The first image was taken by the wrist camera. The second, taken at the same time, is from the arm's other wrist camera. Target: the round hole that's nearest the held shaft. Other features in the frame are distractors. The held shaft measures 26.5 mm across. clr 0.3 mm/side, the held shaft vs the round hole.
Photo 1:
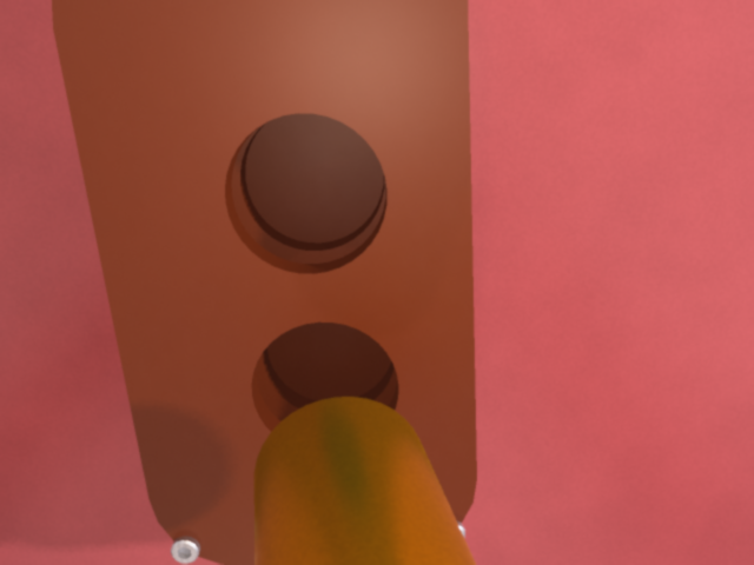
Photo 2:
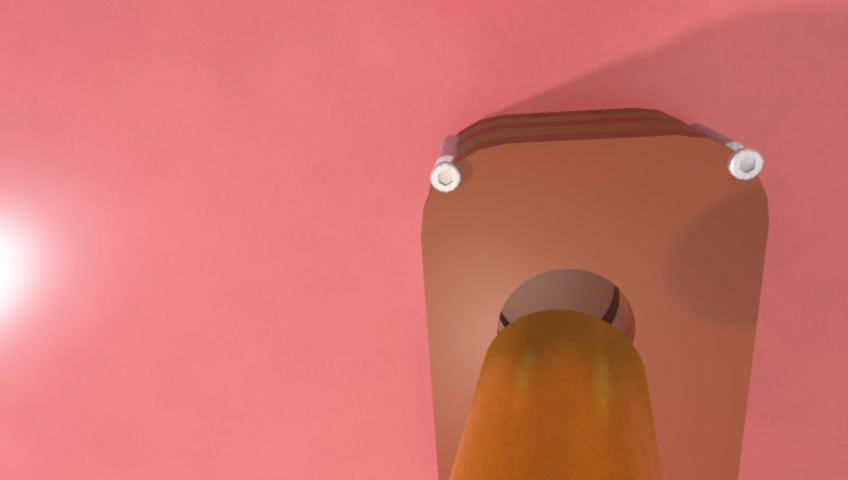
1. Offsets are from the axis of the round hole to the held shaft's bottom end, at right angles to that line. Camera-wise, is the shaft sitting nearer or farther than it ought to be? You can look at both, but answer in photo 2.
nearer
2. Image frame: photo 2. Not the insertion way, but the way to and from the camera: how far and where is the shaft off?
3.6 mm too close to the camera
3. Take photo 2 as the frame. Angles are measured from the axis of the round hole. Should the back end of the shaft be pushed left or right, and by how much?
Right, 9°
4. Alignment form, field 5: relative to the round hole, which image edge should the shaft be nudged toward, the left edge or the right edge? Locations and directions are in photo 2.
Right edge
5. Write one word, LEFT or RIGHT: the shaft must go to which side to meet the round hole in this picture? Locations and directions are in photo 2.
RIGHT
